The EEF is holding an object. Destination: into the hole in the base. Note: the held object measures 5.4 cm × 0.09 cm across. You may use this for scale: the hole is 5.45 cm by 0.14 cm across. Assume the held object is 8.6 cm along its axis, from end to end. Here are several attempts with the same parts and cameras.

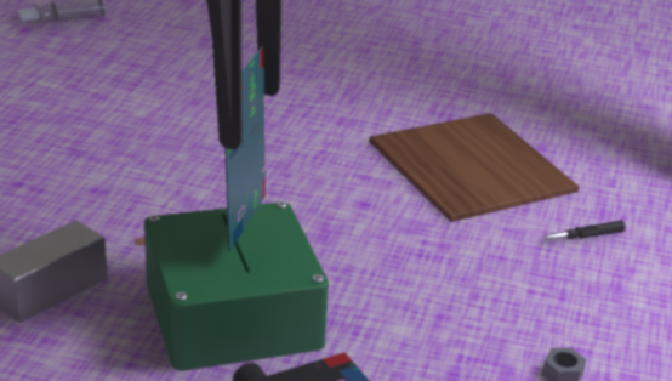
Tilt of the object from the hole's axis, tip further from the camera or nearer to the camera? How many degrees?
0.3 degrees further
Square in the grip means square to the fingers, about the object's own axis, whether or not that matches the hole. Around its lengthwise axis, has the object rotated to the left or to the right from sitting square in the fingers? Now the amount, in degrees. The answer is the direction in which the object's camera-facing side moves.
0.0 degrees
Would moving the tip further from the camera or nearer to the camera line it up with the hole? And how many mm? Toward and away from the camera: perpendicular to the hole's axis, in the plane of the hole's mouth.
1.6 mm nearer
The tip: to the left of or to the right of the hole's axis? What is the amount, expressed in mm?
6.3 mm right
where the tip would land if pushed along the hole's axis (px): x=247, y=240
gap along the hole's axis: 10.4 mm

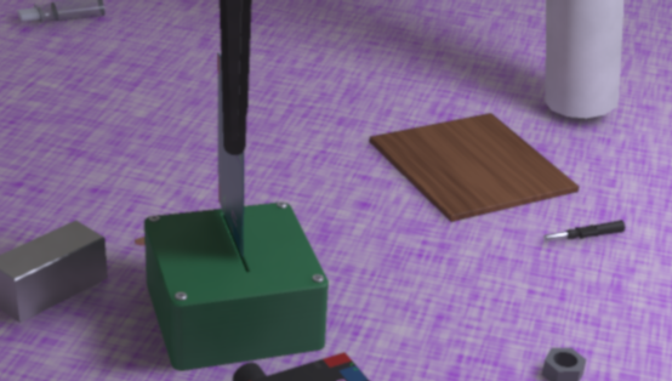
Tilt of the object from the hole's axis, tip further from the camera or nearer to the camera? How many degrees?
0.0 degrees
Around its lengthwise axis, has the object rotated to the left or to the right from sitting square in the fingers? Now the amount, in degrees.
15.3 degrees right
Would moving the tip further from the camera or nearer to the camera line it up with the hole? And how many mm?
9.3 mm nearer
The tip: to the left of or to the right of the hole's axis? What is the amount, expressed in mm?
2.3 mm left
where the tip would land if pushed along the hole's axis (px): x=230, y=231
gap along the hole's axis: 2.3 mm

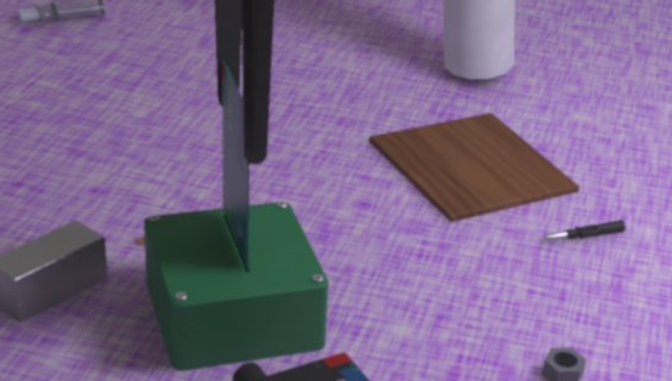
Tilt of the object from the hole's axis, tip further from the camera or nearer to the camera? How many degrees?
0.0 degrees
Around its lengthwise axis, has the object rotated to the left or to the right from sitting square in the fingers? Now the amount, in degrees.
0.0 degrees
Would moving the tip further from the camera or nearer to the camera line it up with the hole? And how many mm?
0.0 mm
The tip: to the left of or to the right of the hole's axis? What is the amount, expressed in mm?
0.0 mm
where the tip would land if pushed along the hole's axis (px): x=235, y=241
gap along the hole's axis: 2.6 mm

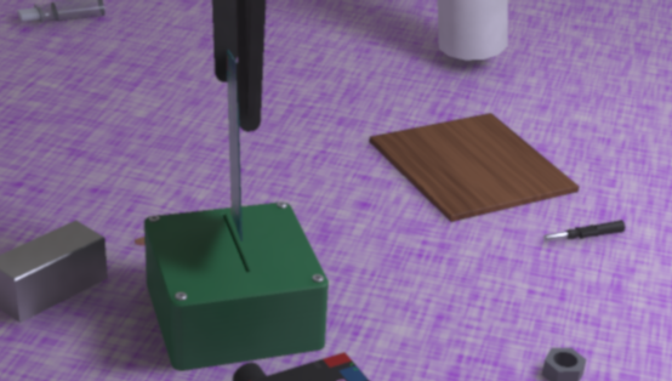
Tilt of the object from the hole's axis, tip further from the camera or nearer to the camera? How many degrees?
18.4 degrees nearer
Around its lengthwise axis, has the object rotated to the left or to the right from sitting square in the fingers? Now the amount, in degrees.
8.2 degrees left
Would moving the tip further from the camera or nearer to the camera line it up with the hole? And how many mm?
4.5 mm further
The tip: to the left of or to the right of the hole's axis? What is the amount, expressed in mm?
0.7 mm right
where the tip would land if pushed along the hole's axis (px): x=236, y=246
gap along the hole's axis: 11.5 mm

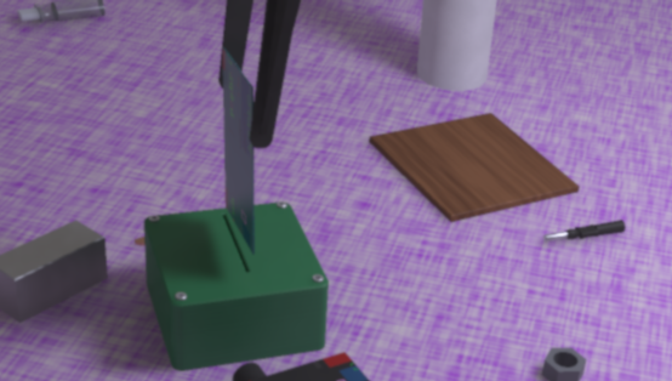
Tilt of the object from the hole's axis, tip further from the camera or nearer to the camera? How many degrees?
5.8 degrees nearer
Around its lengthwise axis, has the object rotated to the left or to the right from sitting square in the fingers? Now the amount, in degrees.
0.0 degrees
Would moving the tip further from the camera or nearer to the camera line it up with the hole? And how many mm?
8.8 mm further
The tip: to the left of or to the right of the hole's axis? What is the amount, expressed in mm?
2.2 mm right
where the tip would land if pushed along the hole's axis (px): x=239, y=251
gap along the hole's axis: 12.9 mm

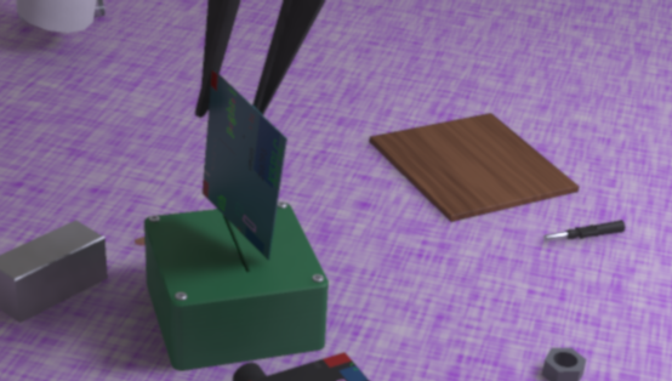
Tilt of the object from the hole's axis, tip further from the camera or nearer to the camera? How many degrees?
15.7 degrees further
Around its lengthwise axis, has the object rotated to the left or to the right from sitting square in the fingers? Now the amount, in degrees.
20.3 degrees left
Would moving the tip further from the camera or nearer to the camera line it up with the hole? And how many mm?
0.0 mm
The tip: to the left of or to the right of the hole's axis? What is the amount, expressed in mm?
0.0 mm
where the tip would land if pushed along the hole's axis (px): x=235, y=241
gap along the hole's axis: 9.2 mm
